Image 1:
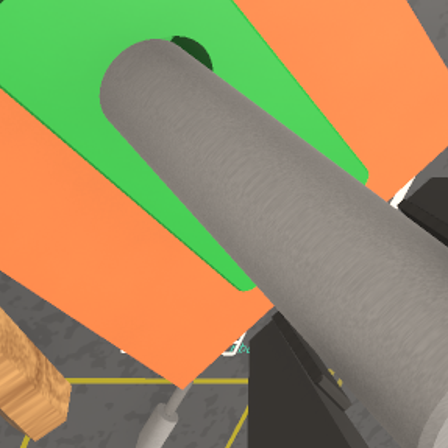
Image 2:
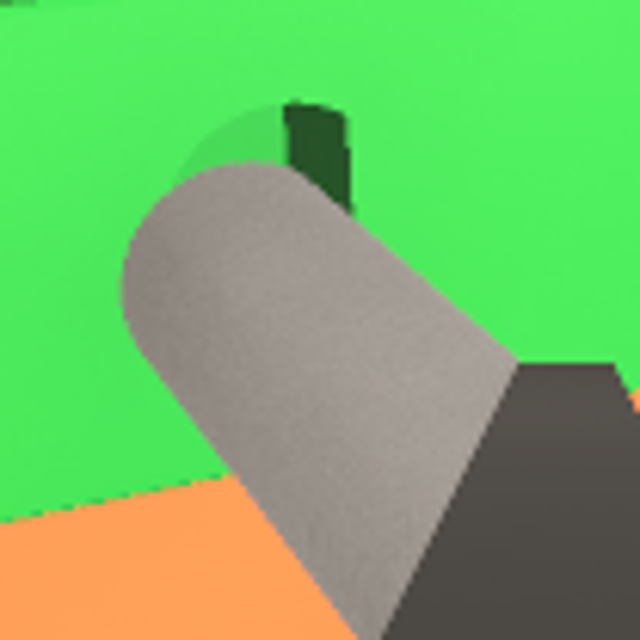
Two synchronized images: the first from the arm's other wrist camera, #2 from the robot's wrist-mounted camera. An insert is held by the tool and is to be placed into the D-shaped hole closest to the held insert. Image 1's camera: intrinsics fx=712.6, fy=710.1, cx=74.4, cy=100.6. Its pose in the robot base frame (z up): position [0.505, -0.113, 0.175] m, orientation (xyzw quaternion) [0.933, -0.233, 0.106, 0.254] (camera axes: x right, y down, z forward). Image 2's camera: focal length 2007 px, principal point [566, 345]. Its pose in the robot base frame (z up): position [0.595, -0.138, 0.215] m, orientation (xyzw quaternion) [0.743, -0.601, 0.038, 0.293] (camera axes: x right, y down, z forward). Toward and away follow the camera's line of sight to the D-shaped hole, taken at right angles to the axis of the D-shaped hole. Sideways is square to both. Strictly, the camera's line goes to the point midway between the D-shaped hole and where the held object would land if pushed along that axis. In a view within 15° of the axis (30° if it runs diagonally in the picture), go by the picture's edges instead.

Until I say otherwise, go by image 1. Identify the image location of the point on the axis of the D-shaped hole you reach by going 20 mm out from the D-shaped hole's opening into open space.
[207, 120]
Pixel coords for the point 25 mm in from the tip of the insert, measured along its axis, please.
[198, 134]
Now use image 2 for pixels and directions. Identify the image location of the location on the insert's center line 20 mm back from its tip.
[307, 349]
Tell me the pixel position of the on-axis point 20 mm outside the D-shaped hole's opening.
[350, 296]
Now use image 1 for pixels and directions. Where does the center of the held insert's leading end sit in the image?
[144, 84]
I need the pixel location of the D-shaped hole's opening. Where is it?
[167, 83]
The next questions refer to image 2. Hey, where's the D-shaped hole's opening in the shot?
[285, 221]
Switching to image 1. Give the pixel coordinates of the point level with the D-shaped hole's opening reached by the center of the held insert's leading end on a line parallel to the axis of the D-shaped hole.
[141, 81]
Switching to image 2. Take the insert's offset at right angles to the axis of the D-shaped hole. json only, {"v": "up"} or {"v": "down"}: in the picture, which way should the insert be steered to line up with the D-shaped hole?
{"v": "up"}
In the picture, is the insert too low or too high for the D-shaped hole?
It's too low in the picture.
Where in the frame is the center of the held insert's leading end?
[237, 275]
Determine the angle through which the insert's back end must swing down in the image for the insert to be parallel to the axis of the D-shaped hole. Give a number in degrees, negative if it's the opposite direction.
+2
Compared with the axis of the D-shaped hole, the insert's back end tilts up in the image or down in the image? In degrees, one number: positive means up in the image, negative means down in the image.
+2
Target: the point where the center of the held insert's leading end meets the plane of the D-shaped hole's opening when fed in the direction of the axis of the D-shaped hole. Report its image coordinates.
[233, 269]
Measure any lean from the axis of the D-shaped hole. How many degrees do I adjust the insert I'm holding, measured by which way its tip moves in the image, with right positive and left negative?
2°
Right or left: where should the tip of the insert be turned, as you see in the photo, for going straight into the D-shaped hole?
right
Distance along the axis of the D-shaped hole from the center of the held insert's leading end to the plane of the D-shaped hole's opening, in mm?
1.7 mm
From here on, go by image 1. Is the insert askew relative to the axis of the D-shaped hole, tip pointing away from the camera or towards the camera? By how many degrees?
2° towards
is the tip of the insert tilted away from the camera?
no
